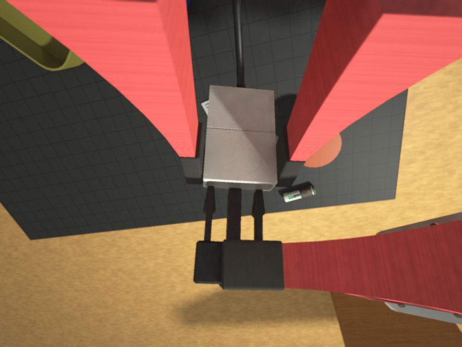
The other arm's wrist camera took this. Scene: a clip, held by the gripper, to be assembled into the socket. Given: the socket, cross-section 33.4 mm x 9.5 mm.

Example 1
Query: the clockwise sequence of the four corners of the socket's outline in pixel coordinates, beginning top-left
[206, 180], [273, 184], [269, 190], [206, 186]
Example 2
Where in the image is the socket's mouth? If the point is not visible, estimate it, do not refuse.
[239, 185]
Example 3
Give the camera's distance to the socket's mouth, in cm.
13.1 cm
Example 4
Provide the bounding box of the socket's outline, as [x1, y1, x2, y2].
[206, 180, 273, 190]
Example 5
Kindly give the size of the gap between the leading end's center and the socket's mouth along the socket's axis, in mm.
0.3
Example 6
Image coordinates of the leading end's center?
[234, 189]
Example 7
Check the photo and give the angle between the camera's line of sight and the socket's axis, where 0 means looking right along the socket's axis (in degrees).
71
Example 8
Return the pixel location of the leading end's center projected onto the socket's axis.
[239, 186]
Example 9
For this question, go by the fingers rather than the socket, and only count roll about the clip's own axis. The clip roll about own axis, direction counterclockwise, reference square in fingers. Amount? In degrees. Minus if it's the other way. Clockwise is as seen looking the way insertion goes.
-2
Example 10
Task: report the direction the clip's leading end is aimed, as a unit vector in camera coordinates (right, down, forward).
[0.03, -0.93, 0.37]
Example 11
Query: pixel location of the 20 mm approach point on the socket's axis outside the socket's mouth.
[238, 225]
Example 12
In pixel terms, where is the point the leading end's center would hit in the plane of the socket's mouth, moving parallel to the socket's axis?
[234, 189]
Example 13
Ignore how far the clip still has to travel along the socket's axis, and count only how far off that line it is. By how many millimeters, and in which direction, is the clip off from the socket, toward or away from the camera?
6.4 mm away from the camera
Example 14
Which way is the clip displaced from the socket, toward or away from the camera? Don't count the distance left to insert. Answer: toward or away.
away
